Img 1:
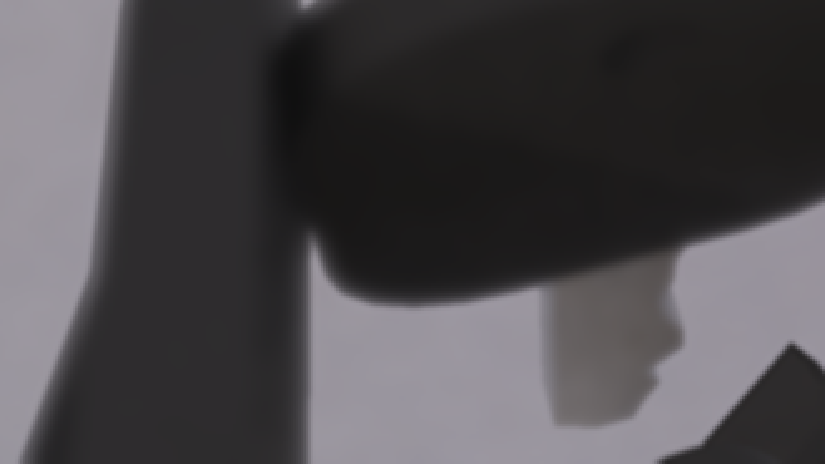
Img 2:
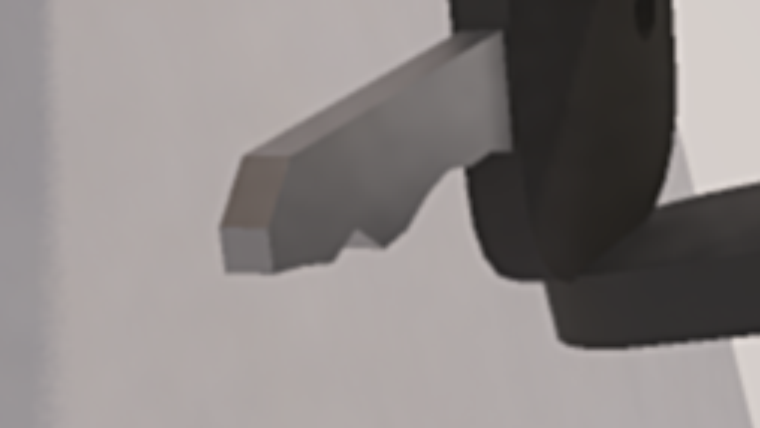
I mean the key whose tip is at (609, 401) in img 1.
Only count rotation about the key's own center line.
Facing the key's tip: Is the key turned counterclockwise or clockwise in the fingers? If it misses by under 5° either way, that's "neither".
clockwise

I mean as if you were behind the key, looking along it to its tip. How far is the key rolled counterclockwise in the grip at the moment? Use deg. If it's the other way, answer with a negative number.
11.4

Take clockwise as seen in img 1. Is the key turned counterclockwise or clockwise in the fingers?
counterclockwise
